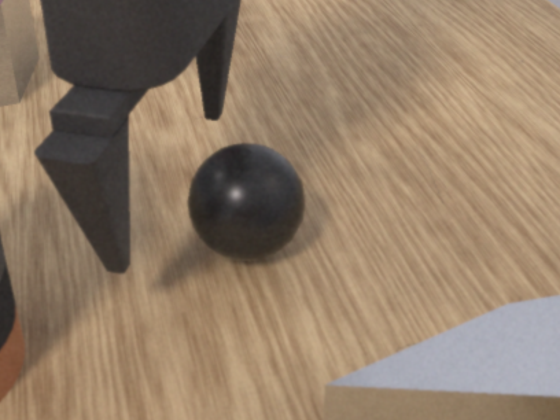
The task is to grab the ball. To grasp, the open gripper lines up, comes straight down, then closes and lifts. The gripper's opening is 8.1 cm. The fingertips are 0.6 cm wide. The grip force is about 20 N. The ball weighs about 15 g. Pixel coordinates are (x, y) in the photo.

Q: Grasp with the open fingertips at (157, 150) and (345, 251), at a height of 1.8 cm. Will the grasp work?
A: Yes
